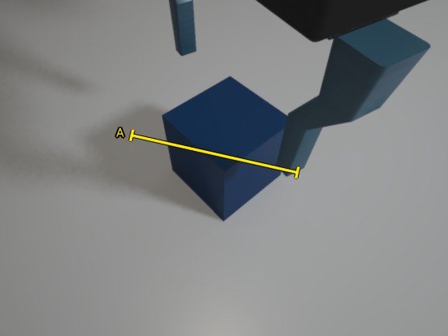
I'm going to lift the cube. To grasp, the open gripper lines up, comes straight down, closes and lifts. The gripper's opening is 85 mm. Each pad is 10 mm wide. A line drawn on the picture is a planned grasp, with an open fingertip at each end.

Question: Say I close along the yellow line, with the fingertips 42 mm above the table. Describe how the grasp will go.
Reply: It slips out as the fingers close.
